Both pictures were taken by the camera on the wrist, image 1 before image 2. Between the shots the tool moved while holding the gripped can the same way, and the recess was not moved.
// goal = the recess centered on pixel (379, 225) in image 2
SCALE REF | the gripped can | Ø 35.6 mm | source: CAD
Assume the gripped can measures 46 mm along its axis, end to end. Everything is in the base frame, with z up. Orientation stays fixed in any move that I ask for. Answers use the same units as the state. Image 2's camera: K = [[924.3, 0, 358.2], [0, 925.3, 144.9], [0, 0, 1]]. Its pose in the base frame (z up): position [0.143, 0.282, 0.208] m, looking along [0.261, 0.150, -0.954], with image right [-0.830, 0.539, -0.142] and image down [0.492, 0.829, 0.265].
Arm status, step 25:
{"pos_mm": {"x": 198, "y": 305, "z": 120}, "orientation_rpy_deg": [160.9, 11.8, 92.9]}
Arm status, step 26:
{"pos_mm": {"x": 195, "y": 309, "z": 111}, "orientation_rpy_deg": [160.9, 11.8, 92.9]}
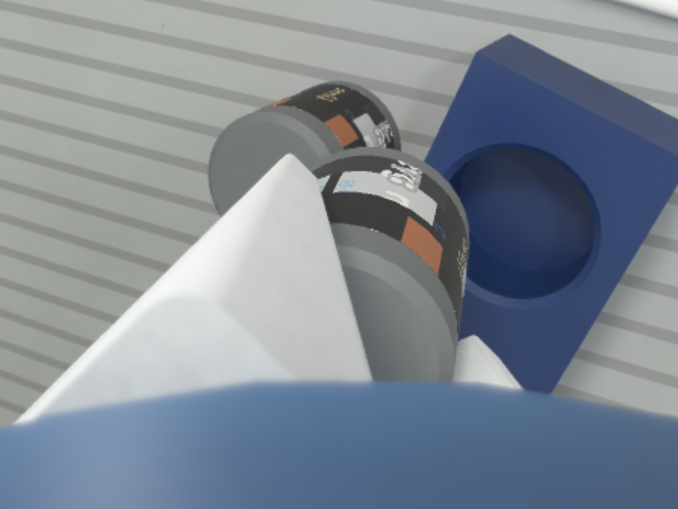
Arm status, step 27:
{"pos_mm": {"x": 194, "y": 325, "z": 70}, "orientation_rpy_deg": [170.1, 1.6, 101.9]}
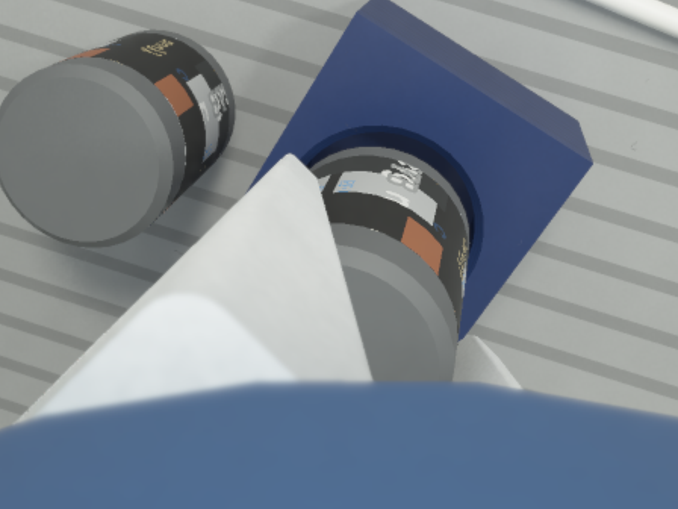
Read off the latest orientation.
[170.1, 1.6, 101.9]
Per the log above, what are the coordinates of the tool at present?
{"x": 194, "y": 325, "z": 70}
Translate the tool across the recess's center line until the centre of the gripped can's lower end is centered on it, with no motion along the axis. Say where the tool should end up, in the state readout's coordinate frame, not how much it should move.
{"x": 194, "y": 325, "z": 70}
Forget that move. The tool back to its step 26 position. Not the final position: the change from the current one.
{"x": 1, "y": -16, "z": 41}
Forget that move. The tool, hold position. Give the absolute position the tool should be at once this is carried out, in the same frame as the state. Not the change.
{"x": 194, "y": 325, "z": 70}
